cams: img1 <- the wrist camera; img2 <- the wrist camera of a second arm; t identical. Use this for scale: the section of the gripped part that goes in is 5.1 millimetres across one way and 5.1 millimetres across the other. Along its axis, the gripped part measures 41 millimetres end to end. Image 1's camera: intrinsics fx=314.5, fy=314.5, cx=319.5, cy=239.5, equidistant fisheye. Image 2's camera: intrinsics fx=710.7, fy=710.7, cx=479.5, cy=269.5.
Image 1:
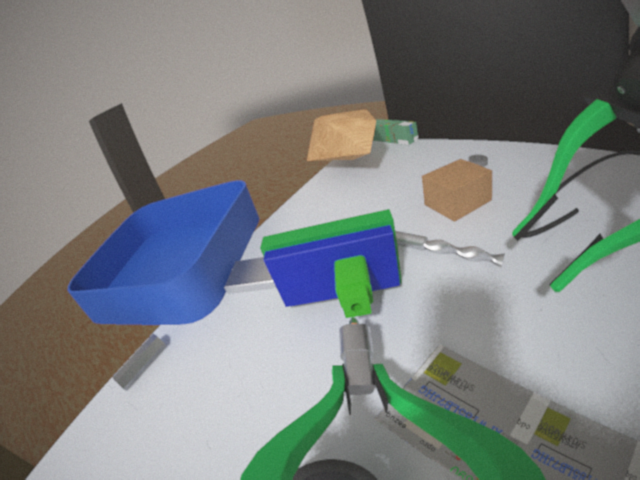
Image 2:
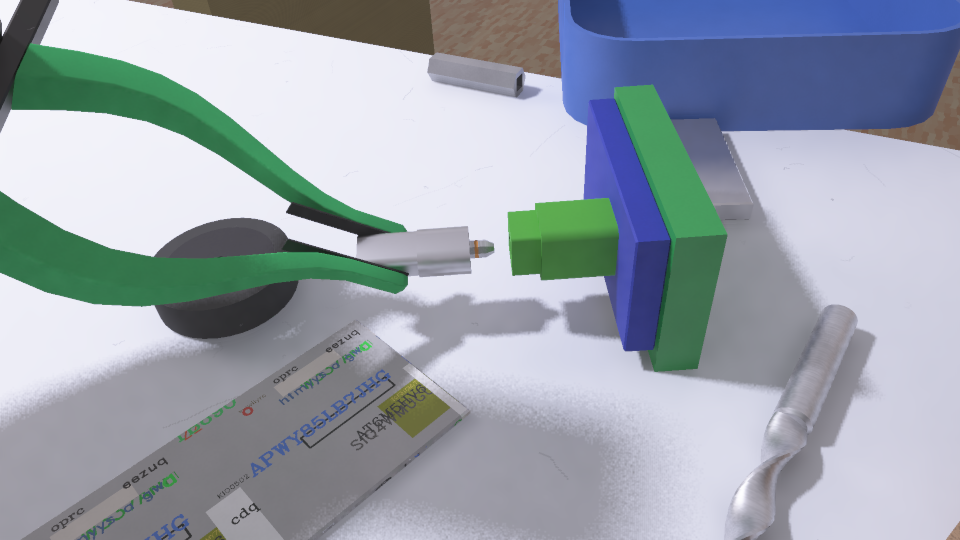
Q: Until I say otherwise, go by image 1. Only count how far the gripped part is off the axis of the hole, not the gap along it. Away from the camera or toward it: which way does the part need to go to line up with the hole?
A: toward
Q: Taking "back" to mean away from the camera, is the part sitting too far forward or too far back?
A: too far back
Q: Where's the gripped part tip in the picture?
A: (353,319)
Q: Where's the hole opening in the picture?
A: (356,307)
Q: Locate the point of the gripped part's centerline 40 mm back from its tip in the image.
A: (359,388)
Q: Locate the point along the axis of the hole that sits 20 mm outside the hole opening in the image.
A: (359,338)
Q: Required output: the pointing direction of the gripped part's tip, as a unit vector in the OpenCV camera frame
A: [0.00, -0.57, 0.82]
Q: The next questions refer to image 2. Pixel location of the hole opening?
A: (509,243)
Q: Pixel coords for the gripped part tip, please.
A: (494,247)
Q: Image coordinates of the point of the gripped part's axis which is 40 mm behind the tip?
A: (361,257)
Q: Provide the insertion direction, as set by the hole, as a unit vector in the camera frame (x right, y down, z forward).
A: [1.00, -0.07, 0.00]
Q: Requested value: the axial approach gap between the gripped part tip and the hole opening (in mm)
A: 4.7 mm
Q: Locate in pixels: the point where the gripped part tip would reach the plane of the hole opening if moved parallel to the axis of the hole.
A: (509,246)
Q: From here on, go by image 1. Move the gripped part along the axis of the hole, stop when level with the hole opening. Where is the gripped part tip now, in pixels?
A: (352,312)
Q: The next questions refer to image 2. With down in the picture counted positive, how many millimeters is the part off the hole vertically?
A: 0.9 mm
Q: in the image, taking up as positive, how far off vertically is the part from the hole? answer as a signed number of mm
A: -0.9 mm
